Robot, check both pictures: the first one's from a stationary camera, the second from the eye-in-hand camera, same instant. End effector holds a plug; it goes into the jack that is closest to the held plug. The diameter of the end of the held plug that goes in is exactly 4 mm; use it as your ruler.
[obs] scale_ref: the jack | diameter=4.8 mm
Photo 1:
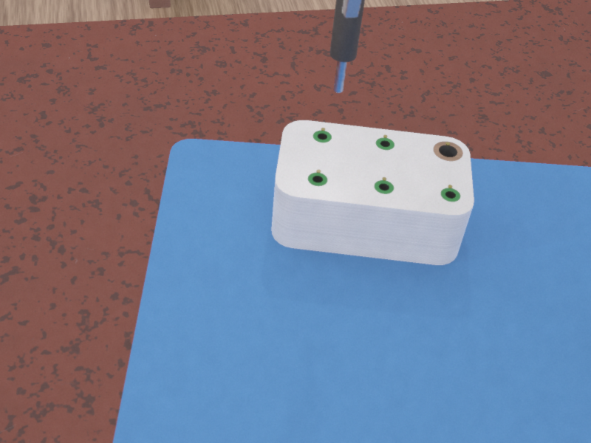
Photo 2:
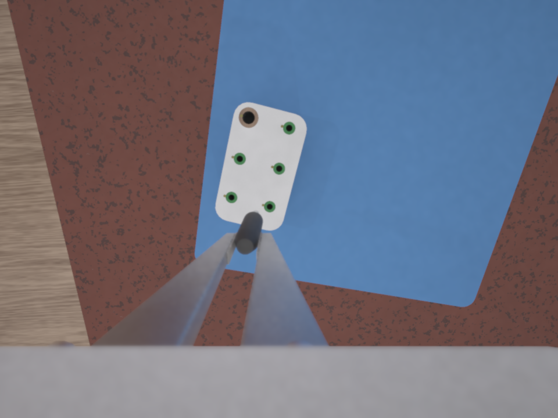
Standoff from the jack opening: 43.1 mm
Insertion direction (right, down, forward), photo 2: [0.00, -0.23, 0.97]
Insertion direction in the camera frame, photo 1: [-0.07, 0.69, 0.72]
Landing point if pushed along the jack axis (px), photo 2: (260, 199)
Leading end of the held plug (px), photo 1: (338, 90)
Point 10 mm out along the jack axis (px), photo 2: (269, 209)
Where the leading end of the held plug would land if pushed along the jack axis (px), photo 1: (327, 168)
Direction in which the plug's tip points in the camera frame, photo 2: [0.00, -0.23, 0.97]
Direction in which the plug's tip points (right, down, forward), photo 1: [-0.07, 0.69, 0.72]

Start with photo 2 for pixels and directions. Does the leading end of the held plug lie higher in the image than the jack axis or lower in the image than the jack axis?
Higher

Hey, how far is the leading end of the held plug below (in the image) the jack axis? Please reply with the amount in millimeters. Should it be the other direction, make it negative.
-5.7

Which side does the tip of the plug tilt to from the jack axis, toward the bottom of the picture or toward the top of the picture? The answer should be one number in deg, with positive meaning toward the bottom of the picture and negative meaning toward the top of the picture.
0

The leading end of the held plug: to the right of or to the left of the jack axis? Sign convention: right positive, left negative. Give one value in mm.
-7.0

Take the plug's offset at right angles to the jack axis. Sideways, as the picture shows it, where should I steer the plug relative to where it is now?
Further right
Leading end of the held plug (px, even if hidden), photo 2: (255, 213)
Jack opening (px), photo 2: (269, 206)
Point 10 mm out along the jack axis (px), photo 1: (319, 162)
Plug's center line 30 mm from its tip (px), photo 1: (346, 28)
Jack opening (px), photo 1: (317, 179)
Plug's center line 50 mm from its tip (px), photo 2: (246, 240)
